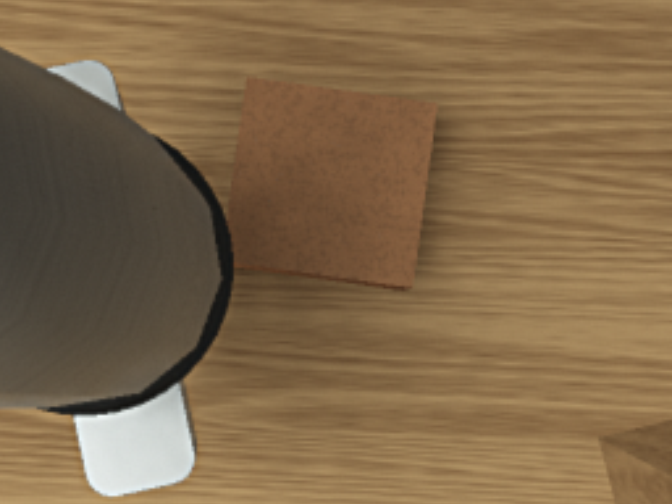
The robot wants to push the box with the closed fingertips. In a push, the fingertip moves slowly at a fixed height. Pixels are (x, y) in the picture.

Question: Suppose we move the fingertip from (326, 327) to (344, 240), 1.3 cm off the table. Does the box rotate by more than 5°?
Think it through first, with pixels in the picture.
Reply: In the picture, it goes mostly up.
The center of mass is at (326, 185).
The push's line passes right of the center of mass.
Pushing up, right of the center of mass, turns it counterclockwise.
Answer: Yes.
